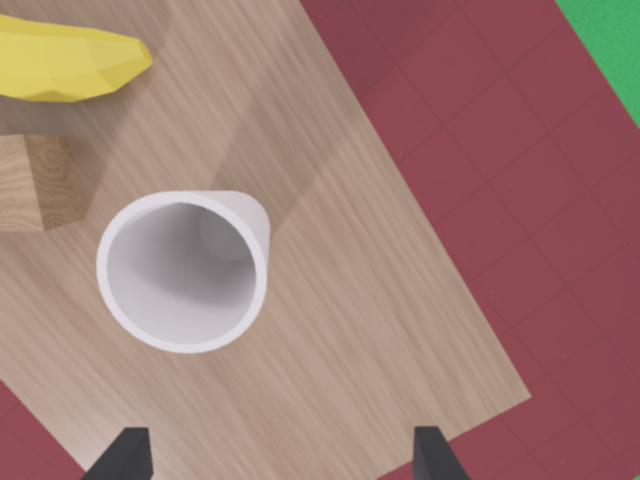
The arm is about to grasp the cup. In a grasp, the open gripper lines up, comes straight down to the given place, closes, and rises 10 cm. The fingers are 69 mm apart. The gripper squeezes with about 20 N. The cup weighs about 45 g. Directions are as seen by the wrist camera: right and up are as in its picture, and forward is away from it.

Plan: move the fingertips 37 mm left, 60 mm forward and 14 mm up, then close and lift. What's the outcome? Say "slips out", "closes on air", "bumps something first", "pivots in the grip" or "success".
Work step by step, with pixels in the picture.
Open fingertips: (123, 341) and (289, 340)
Their height above the table: 69 mm
Way in: clear.
The fingers overlap it by 16 mm from their tips.
They meet a corner or a slope.
That's too steep for friction to hold.
Answer: slips out

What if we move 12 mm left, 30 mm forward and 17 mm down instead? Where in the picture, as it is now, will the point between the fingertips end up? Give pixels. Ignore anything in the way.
(254, 452)

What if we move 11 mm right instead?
(325, 450)

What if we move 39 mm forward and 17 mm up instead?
(292, 347)

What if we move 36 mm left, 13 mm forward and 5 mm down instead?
(163, 444)

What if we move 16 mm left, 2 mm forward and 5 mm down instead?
(224, 466)
